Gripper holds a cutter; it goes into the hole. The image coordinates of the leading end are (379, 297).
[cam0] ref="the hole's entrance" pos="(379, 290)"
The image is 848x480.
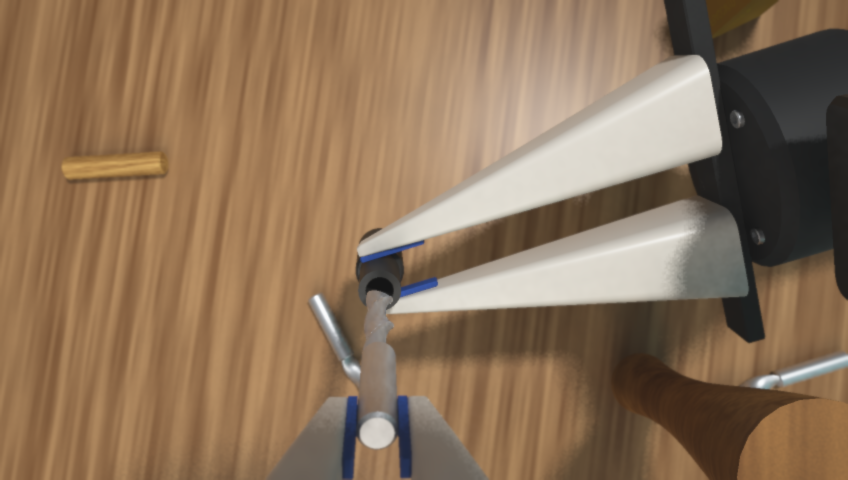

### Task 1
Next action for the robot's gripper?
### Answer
It's lined up and straight, so push it straight in.

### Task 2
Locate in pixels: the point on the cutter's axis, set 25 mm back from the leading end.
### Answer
(379, 333)

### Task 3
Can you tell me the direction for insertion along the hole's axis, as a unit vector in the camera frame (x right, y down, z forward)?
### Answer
[-0.07, -0.25, 0.97]

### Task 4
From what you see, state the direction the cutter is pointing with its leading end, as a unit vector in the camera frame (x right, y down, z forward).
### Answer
[-0.06, -0.25, 0.97]

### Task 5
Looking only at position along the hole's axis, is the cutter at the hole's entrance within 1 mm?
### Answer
no

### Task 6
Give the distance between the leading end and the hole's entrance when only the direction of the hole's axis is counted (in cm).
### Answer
0.6

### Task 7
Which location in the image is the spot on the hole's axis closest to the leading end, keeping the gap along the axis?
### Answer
(379, 297)

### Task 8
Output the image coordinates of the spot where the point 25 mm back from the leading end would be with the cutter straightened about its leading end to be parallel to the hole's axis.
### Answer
(379, 333)

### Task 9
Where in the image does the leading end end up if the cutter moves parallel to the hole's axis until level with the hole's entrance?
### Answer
(379, 290)
